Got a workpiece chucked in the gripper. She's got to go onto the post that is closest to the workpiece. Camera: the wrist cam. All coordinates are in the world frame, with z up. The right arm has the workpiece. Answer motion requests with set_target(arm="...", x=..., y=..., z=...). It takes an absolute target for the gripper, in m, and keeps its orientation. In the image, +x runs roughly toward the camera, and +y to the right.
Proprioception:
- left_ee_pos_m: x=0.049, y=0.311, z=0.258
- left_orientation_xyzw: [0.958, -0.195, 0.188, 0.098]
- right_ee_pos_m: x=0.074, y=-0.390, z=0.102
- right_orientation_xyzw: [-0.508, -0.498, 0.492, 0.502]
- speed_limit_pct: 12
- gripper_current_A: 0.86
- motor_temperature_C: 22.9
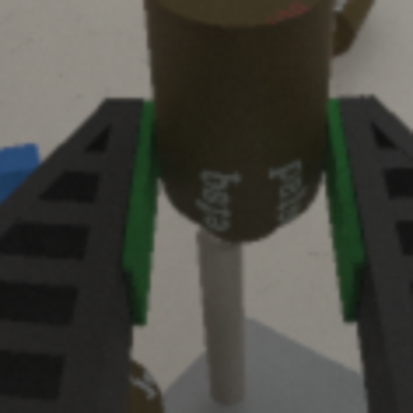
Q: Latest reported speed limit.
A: 12%
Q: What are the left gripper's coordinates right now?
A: x=0.049, y=0.311, z=0.258
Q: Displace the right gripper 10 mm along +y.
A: set_target(arm="right", x=0.074, y=-0.380, z=0.102)
